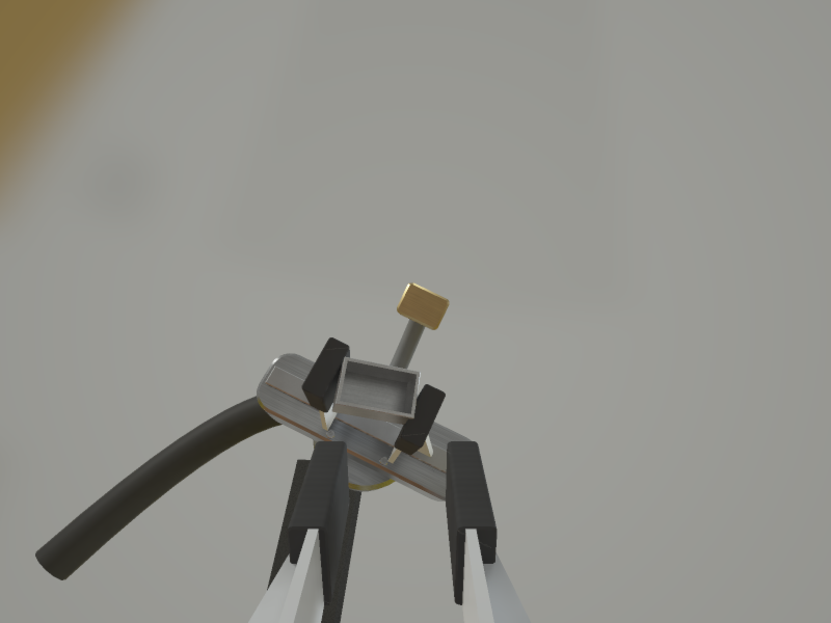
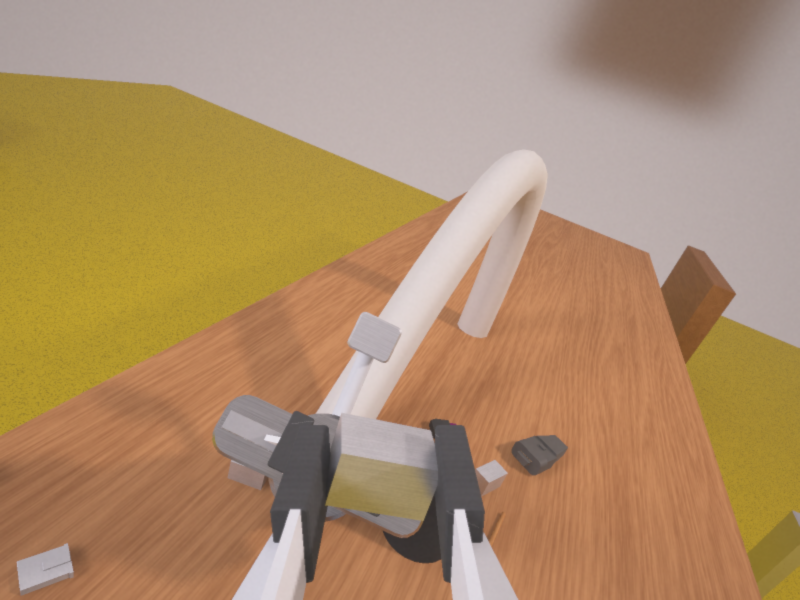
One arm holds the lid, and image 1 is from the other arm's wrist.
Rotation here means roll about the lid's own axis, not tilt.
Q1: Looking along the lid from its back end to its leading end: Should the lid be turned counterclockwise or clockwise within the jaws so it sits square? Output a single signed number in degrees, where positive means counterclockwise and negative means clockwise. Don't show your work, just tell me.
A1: 17
